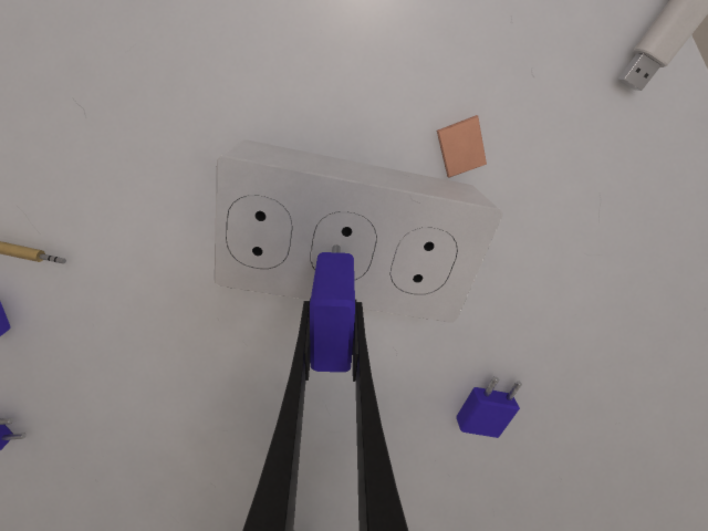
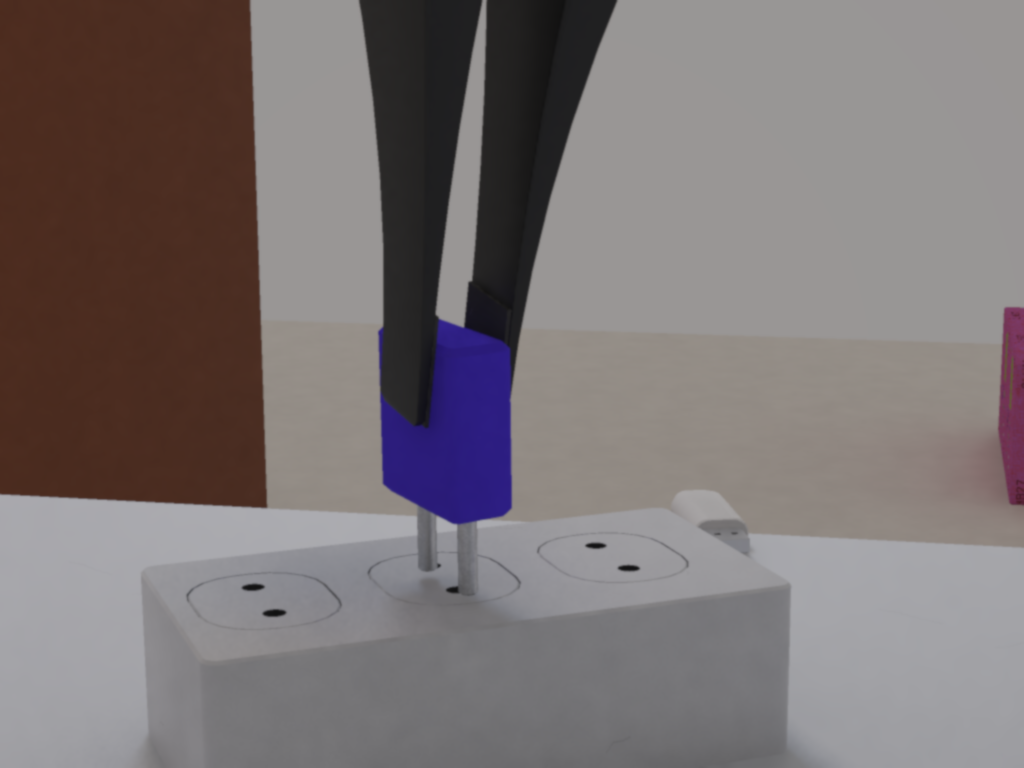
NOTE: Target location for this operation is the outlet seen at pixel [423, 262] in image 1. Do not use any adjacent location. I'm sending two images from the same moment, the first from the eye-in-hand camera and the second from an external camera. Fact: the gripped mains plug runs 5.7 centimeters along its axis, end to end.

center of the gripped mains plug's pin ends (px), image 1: [336, 265]
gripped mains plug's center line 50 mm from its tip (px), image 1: [332, 329]
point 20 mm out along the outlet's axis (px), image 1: [432, 283]
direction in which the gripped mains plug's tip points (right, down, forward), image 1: [0.01, -0.50, 0.87]
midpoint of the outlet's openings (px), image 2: [612, 556]
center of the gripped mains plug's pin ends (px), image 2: [447, 581]
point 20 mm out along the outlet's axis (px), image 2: [612, 474]
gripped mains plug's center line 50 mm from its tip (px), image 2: [443, 361]
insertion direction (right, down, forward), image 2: [0.01, 0.98, 0.22]
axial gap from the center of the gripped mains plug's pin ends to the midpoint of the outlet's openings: 2 mm
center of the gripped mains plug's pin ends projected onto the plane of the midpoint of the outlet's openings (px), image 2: [447, 589]
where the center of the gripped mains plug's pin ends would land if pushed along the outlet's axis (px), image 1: [336, 263]

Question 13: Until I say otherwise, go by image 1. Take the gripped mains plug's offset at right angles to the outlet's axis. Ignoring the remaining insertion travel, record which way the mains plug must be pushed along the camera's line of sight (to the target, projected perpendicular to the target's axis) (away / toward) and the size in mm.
Away, 10 mm

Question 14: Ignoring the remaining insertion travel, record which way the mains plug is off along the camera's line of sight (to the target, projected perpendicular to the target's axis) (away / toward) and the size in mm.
Toward, 10 mm

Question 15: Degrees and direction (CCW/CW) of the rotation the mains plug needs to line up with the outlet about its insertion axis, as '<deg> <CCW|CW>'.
9 CW

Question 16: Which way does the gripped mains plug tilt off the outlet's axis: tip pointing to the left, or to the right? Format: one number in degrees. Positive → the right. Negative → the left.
1

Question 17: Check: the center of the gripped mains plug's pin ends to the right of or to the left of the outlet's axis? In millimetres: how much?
left, 44 mm

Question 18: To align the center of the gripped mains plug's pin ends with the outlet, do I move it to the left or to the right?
right

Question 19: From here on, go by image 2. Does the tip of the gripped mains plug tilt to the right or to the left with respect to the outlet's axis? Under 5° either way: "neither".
neither
